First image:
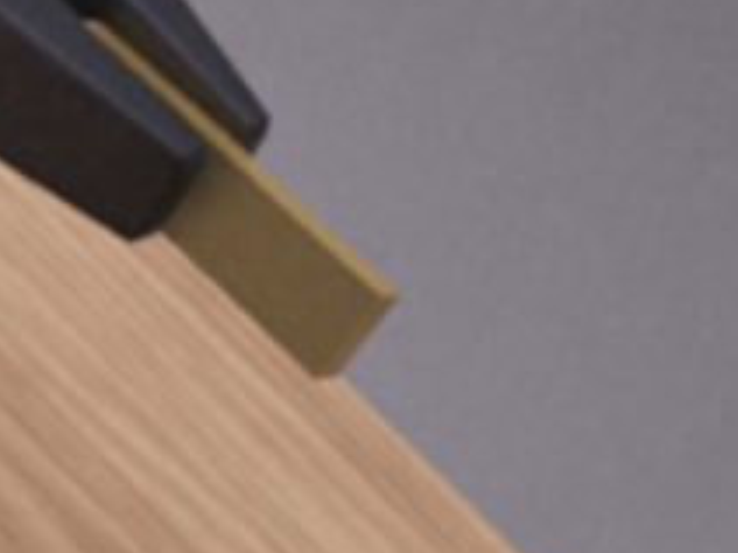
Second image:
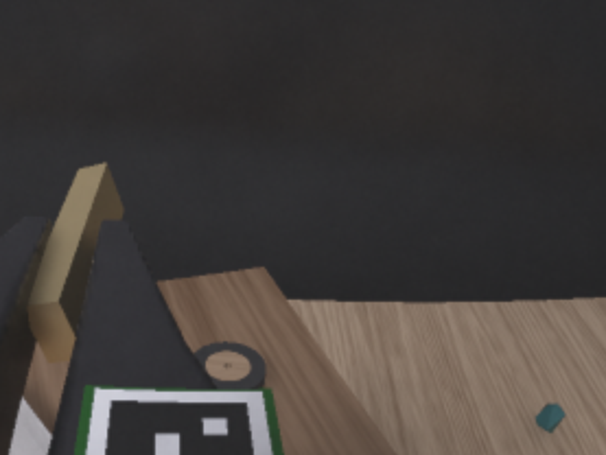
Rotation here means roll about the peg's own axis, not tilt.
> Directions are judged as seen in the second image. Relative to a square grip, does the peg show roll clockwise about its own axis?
No
